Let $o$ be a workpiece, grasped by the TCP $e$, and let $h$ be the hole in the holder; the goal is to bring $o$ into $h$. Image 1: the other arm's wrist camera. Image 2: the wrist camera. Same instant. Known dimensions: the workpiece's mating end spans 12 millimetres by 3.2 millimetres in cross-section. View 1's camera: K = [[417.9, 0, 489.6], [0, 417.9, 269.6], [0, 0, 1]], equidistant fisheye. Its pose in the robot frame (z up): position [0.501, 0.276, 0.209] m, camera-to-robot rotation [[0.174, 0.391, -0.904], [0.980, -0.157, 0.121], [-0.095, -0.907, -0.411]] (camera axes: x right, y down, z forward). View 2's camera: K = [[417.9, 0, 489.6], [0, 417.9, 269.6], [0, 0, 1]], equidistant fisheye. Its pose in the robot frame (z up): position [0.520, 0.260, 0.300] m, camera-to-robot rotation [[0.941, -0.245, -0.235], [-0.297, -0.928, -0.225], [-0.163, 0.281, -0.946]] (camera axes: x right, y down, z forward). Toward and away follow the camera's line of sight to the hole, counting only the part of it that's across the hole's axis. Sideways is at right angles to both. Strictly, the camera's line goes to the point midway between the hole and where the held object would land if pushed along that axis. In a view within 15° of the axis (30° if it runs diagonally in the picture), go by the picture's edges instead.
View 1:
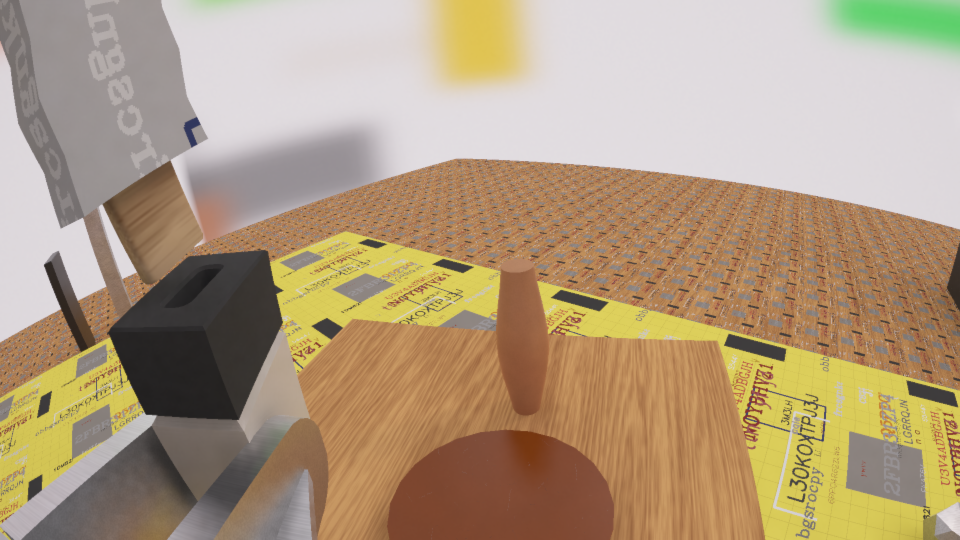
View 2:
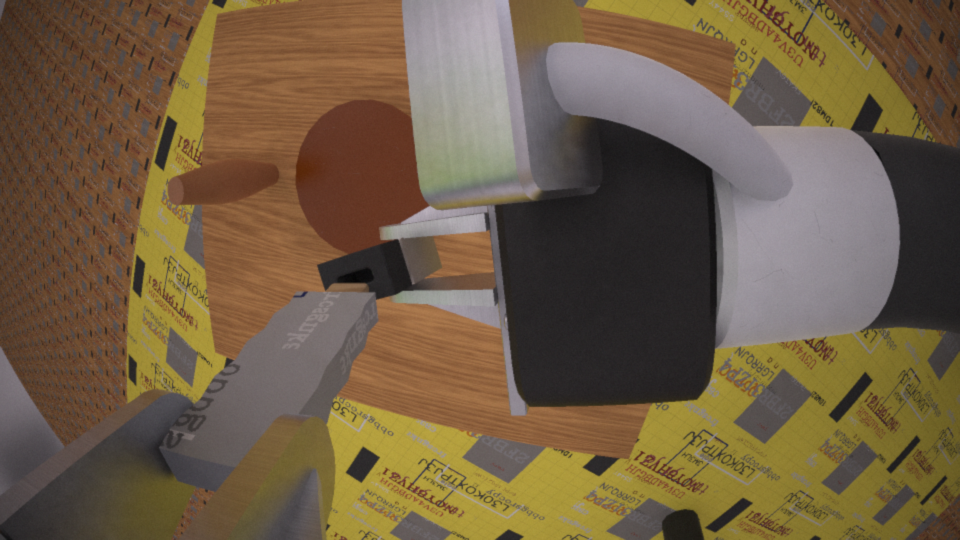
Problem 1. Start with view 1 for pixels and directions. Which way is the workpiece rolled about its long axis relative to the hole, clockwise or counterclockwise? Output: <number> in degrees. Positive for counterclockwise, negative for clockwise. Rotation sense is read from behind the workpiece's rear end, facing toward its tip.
-17

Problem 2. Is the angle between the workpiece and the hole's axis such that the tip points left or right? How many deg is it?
15° right

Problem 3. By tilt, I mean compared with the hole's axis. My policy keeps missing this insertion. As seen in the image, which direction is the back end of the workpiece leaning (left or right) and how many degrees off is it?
Left, 15 degrees

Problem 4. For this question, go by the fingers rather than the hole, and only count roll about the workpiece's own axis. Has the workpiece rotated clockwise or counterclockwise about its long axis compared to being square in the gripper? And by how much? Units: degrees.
1° counterclockwise

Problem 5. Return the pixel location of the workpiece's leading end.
[175, 259]

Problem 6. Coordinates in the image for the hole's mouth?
[193, 283]

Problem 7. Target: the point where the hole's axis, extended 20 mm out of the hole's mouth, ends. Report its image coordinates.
[165, 138]

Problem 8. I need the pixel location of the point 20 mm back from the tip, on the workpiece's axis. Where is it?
[115, 125]

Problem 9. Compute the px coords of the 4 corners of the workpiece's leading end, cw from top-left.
[143, 285], [193, 239], [205, 236], [155, 283]

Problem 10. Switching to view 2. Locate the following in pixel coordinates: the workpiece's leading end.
[350, 288]

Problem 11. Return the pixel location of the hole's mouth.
[354, 279]

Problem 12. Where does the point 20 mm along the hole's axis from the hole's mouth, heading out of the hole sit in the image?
[317, 294]

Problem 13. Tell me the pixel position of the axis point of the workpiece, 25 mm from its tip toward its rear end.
[319, 328]

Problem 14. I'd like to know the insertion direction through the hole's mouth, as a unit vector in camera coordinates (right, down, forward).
[0.19, -0.18, 0.96]

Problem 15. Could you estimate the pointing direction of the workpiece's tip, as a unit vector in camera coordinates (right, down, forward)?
[0.00, -0.35, 0.94]

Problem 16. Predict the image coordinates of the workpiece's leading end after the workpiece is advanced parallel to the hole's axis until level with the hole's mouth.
[356, 285]

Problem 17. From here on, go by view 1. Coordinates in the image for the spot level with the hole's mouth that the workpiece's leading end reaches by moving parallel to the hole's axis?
[181, 285]

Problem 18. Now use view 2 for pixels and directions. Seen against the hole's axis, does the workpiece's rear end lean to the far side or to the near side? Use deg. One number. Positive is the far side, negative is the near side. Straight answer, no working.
-6
